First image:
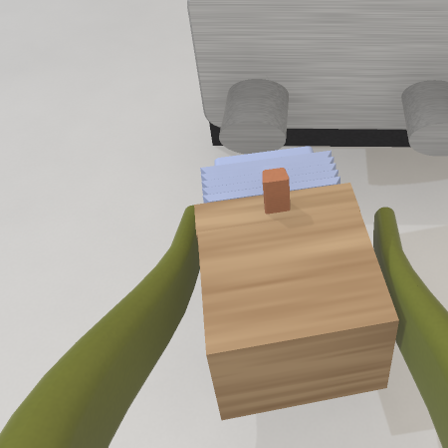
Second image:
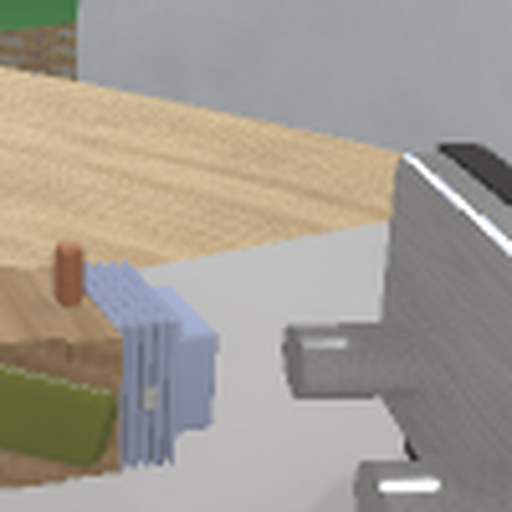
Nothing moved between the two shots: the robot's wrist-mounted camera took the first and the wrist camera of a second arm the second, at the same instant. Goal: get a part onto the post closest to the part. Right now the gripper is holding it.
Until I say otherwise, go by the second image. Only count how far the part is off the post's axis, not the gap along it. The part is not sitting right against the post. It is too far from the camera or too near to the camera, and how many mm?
Too near to the camera, by 7 mm.
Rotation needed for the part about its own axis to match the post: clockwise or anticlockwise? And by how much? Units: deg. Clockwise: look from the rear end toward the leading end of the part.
0 deg
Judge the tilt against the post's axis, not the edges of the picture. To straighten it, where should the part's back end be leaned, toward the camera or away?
It should be leaned away from the camera.
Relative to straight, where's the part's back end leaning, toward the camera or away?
It's leaning toward the camera.
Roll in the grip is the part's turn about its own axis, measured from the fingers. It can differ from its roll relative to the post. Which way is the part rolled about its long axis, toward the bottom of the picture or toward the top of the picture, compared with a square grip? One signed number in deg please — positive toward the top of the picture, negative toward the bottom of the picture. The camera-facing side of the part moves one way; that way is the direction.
0
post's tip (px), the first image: (252, 138)
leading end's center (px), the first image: (265, 177)
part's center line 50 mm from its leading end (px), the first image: (298, 337)
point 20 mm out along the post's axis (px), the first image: (246, 185)
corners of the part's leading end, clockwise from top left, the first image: (213, 157), (312, 144), (312, 194), (221, 207)
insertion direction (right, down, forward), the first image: [0.01, -0.68, 0.74]
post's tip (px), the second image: (293, 361)
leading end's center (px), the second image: (190, 354)
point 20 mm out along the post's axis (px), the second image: (190, 363)
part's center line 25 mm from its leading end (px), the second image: (58, 367)
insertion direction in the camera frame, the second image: [0.98, -0.02, 0.19]
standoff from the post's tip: 21 mm
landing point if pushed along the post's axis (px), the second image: (301, 352)
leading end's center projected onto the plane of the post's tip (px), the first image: (270, 128)
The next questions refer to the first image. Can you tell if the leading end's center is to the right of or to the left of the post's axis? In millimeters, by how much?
right, 5 mm
